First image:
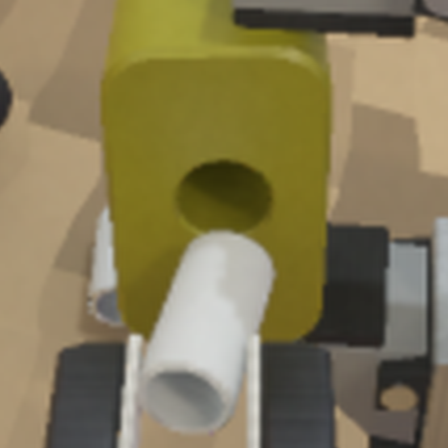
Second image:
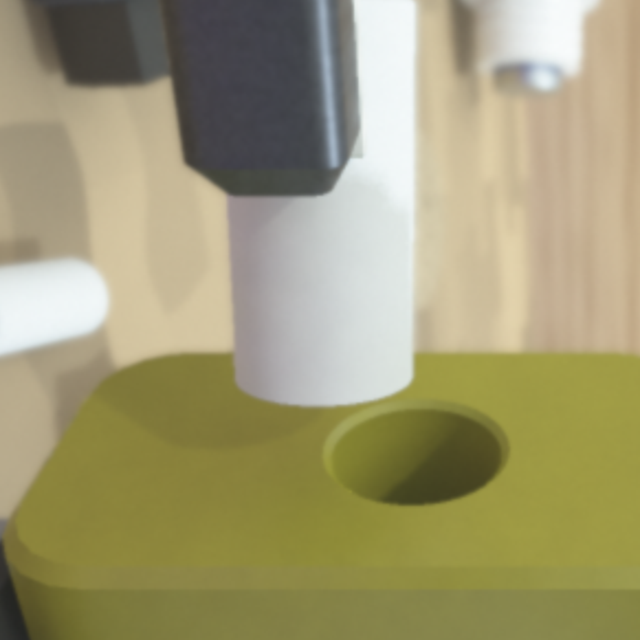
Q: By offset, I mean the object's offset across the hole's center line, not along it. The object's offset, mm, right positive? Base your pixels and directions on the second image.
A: -5.2 mm

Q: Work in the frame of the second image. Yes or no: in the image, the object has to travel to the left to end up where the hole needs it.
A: No

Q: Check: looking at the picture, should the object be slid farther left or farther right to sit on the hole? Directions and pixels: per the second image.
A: Farther right

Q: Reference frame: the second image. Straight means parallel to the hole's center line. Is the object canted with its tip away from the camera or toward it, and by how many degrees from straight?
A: Tip toward the camera, 11°

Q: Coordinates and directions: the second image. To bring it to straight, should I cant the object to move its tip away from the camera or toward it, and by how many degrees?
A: Tip away from the camera, 11°

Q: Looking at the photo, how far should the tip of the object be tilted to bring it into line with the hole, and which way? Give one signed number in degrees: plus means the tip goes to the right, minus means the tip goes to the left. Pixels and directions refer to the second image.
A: 3°
